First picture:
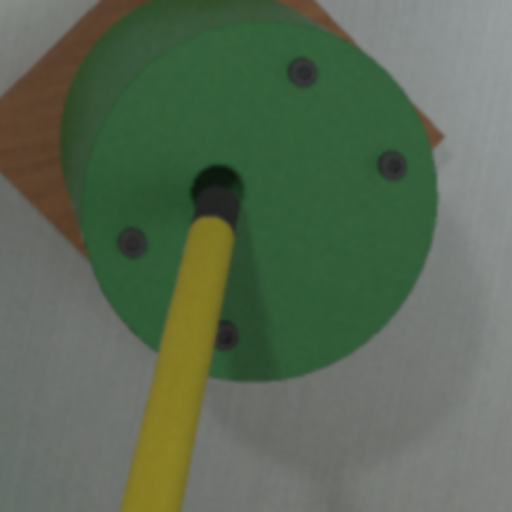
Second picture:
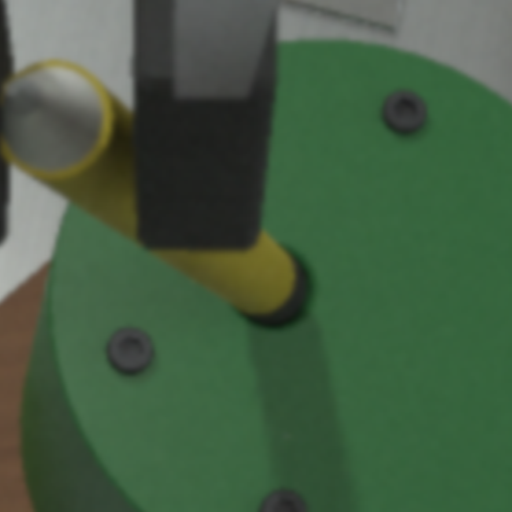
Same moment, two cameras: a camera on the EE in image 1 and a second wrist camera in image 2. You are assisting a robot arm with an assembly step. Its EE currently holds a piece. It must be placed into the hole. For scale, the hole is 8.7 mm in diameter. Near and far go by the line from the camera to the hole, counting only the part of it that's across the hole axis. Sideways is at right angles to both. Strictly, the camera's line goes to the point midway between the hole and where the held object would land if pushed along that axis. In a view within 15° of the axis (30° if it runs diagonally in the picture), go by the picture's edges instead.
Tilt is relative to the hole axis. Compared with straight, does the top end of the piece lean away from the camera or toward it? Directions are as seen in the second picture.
toward

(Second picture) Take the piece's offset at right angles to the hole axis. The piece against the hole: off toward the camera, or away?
toward the camera

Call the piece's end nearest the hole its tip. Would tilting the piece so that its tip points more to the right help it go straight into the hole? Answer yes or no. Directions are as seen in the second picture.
no

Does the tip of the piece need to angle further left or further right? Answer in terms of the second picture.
Further left

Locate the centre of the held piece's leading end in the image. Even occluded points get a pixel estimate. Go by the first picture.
[218, 203]

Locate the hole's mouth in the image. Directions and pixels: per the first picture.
[218, 192]

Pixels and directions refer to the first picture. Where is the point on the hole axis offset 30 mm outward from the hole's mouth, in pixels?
[254, 244]

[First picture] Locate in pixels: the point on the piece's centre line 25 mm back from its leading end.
[200, 283]

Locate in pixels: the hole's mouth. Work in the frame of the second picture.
[271, 286]

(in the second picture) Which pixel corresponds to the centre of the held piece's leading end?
[271, 287]

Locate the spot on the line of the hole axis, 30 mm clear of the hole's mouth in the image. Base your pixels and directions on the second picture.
[324, 180]

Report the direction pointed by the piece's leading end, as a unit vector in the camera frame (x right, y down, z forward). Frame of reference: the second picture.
[0.17, 0.11, 0.98]

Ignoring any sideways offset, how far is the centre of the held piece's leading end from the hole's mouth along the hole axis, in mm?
3 mm

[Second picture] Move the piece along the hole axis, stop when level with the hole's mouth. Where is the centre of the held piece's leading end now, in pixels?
[267, 296]

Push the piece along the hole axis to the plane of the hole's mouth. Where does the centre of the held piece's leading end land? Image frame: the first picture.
[215, 198]

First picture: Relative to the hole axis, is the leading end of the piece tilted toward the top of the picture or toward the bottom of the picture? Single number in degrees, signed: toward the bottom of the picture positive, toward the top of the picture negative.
-13

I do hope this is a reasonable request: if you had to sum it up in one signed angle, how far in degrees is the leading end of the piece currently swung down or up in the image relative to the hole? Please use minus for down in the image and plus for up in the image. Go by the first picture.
+13°
